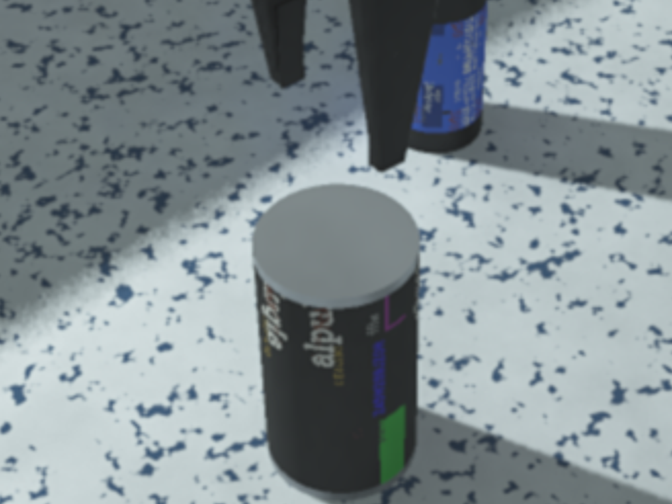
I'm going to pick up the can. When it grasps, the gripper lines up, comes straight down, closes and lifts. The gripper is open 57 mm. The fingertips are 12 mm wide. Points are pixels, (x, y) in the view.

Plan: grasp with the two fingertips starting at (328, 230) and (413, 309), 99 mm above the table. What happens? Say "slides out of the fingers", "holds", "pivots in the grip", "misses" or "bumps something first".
bumps something first
